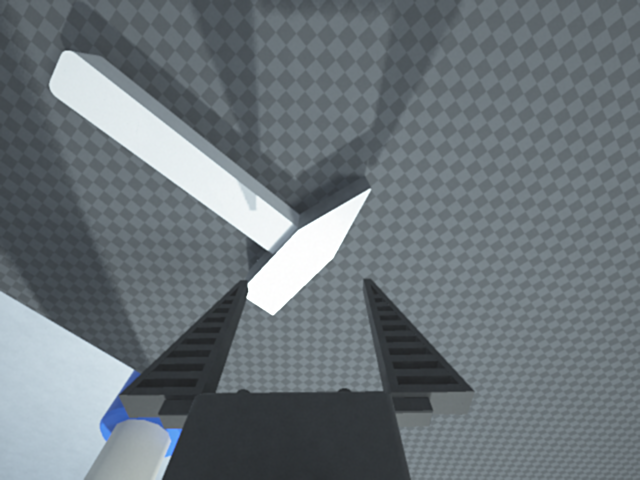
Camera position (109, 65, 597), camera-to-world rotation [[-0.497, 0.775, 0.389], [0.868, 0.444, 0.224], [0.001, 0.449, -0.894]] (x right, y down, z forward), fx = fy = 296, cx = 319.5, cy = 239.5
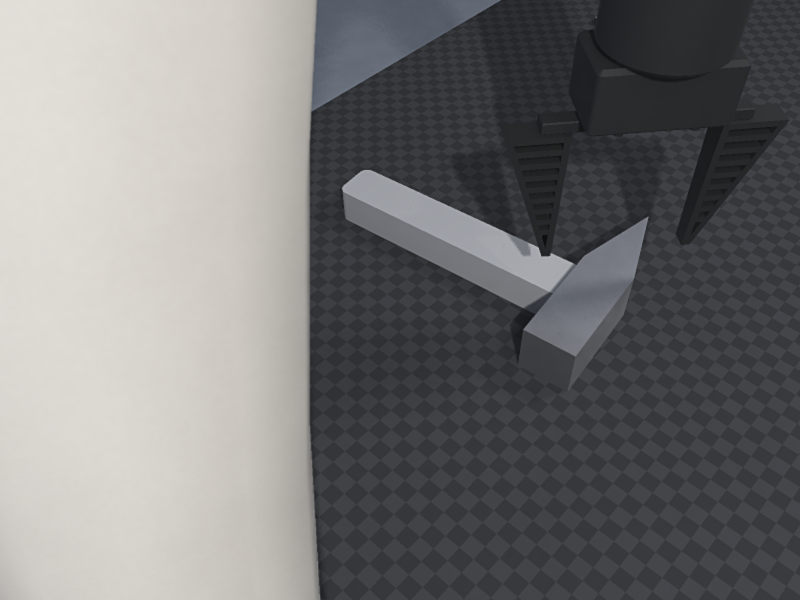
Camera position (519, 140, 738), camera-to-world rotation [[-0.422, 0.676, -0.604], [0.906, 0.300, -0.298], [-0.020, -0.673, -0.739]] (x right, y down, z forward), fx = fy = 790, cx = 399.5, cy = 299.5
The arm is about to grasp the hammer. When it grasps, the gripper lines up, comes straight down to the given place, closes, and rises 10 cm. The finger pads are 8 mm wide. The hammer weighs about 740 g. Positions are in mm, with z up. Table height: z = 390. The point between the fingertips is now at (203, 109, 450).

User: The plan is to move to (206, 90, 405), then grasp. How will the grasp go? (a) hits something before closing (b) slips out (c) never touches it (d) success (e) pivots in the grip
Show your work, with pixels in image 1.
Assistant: Open fingertips: (236, 241) and (331, 240)
Their height above the table: 15 mm
Way in: a finger hits the hammer at (338, 246).
Answer: a

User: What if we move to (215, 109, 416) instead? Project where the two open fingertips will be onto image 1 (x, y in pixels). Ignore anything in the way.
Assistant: (252, 269) and (347, 268)

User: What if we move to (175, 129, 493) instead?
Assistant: (293, 314) and (445, 312)

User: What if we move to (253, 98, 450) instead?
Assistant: (203, 332) and (307, 331)

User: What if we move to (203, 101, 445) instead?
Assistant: (238, 275) and (351, 274)

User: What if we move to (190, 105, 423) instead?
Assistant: (259, 245) and (363, 243)

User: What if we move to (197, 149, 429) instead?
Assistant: (311, 284) and (412, 282)

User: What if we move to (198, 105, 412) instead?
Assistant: (257, 246) and (355, 244)

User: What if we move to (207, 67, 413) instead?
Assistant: (200, 232) and (301, 231)
